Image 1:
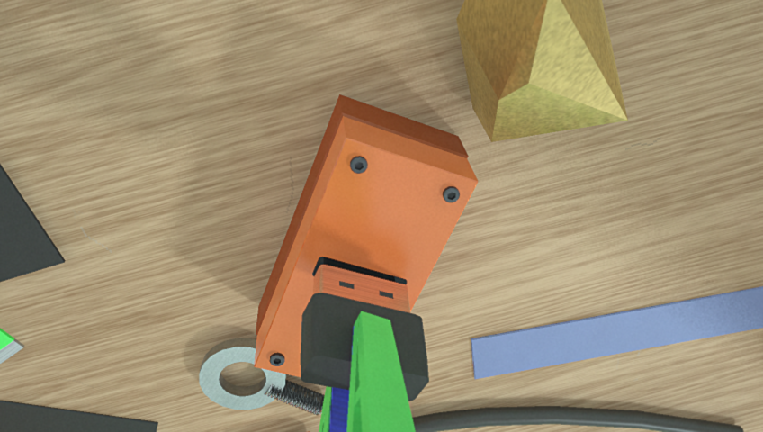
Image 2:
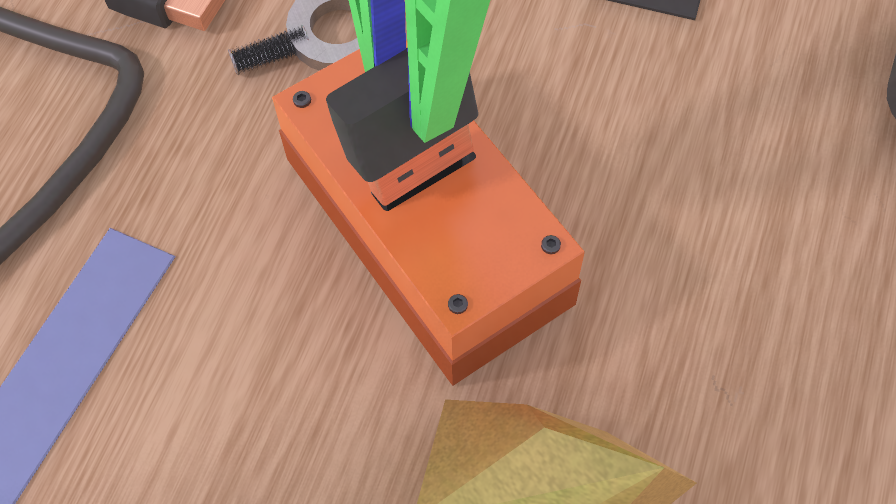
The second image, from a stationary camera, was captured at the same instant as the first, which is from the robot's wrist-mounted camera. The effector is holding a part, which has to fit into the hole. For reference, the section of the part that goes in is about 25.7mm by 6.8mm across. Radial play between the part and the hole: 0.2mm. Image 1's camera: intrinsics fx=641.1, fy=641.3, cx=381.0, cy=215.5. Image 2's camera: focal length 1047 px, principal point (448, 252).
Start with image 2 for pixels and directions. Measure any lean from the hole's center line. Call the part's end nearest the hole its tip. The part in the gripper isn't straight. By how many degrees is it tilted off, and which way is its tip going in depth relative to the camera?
9°, tip toward the camera

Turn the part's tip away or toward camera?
away

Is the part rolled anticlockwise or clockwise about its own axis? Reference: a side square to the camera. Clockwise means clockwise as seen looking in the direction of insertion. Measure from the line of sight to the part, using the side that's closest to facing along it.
Anticlockwise

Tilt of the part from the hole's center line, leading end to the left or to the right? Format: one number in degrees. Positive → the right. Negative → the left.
8

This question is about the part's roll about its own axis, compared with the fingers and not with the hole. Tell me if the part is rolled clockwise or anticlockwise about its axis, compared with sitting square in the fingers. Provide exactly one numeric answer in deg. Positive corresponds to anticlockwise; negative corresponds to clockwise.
0

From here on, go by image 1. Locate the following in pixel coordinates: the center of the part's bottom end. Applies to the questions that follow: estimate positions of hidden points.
(361, 282)

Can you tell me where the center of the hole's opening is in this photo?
(360, 278)

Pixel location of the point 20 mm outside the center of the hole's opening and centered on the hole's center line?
(365, 324)

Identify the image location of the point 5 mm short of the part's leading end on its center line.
(361, 295)

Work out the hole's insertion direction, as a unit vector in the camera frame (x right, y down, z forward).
[-0.10, -0.50, 0.86]

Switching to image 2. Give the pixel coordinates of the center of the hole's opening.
(423, 173)

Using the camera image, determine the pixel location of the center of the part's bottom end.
(422, 170)

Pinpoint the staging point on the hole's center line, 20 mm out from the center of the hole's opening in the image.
(420, 126)

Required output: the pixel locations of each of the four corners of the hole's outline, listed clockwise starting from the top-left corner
(368, 190), (460, 136), (478, 157), (385, 212)

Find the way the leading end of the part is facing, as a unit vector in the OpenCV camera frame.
[0.17, 0.57, 0.81]

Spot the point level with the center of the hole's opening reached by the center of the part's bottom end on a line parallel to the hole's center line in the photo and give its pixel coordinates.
(423, 173)

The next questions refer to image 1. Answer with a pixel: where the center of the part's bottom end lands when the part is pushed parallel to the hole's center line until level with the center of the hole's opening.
(360, 278)
